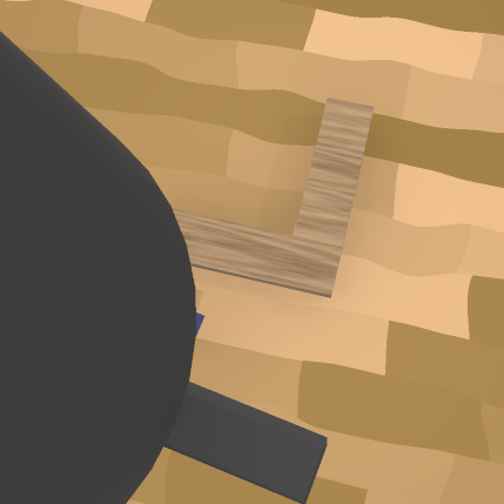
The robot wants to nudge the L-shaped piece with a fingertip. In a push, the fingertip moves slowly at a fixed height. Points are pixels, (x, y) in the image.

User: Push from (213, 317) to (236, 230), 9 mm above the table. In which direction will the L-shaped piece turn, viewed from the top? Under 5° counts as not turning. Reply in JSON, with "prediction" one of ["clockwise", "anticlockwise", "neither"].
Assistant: {"prediction": "clockwise"}
